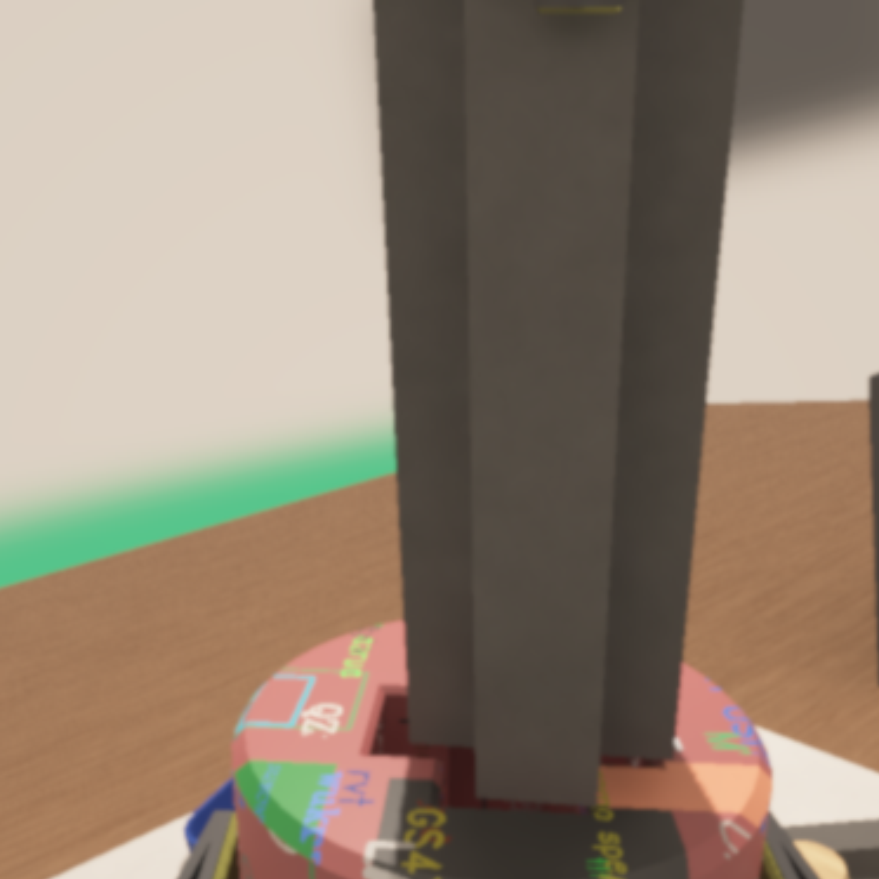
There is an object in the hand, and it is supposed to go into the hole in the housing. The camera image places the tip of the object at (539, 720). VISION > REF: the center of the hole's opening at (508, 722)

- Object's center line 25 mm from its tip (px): (543, 544)
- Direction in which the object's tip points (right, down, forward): [0.03, 0.94, 0.35]
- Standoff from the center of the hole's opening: 0.1 cm
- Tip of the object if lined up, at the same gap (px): (509, 713)
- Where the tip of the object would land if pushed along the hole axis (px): (539, 729)
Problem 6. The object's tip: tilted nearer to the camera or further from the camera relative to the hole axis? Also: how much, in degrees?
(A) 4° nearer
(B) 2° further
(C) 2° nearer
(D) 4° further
D
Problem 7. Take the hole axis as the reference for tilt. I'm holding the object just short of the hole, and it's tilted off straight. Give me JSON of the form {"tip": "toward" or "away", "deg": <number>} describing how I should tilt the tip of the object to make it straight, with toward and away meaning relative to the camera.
{"tip": "toward", "deg": 4}
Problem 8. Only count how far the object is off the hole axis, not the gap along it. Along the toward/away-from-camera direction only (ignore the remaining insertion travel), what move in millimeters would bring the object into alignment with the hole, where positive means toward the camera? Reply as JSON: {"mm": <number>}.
{"mm": -1}
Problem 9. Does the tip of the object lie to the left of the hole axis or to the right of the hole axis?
Right
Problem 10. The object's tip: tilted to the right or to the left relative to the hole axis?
Right
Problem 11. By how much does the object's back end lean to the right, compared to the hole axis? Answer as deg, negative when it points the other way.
-2
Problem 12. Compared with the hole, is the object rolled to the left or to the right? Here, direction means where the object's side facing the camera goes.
Left
